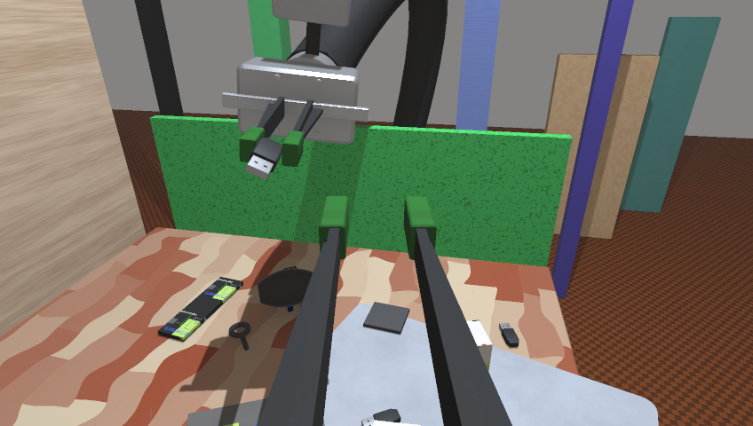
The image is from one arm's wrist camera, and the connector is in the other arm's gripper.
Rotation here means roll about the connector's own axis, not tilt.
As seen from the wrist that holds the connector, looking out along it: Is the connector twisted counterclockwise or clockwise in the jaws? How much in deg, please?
Counterclockwise, 20°
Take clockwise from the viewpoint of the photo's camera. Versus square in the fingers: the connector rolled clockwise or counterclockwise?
Clockwise
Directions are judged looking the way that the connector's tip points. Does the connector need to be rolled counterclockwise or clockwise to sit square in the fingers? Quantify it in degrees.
Clockwise, 20°
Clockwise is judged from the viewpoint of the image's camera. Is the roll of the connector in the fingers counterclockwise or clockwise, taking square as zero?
Clockwise
